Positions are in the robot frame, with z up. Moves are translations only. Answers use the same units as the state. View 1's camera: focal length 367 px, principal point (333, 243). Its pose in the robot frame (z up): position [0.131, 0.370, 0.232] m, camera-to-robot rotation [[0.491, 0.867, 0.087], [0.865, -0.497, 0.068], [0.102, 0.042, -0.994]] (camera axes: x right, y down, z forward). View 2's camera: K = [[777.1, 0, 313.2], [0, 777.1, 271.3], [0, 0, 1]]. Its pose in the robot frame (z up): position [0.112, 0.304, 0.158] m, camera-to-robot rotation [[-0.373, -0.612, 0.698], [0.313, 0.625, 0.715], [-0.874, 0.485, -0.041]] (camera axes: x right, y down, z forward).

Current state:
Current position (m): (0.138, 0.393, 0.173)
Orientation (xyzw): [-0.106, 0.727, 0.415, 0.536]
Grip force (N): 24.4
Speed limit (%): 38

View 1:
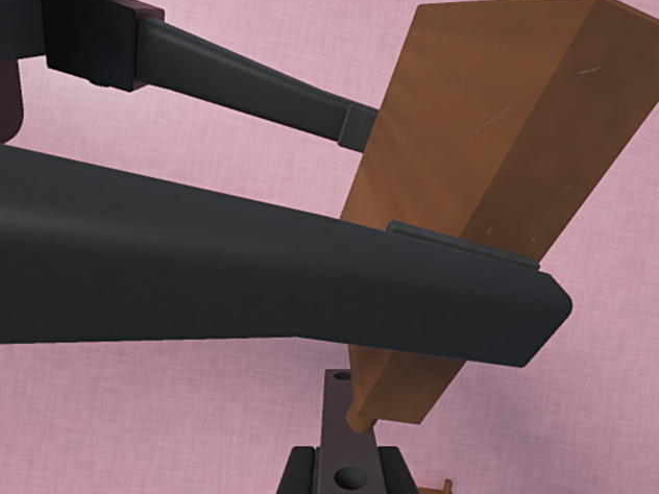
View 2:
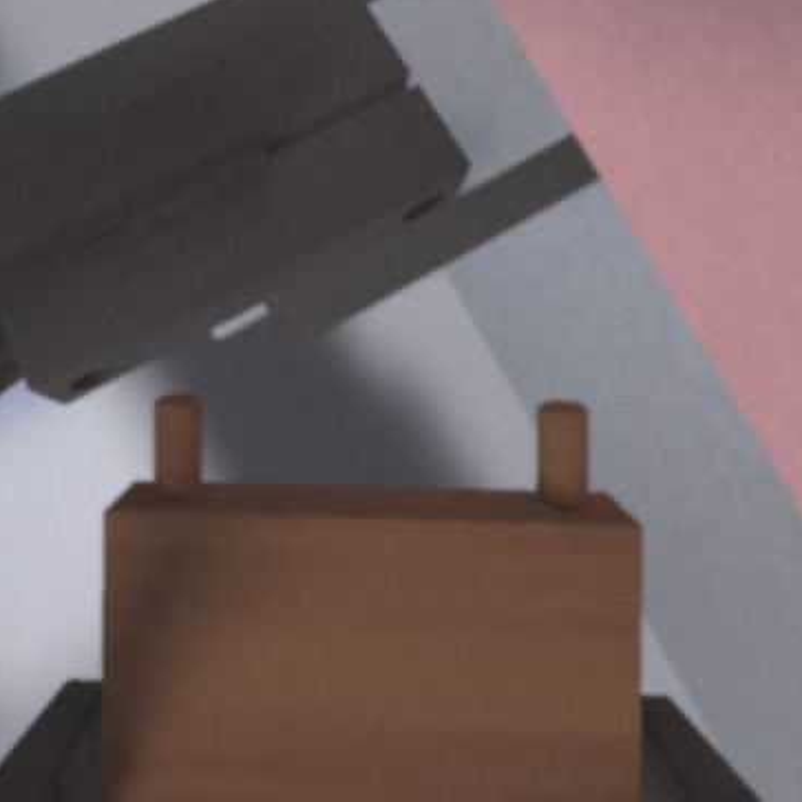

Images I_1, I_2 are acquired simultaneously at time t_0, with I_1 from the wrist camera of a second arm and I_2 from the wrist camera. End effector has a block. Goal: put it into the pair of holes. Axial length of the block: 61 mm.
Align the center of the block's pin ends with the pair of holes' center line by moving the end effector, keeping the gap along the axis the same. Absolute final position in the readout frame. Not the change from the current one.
(0.138, 0.392, 0.177)
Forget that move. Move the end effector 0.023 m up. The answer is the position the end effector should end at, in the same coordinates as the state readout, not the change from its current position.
(0.138, 0.393, 0.196)
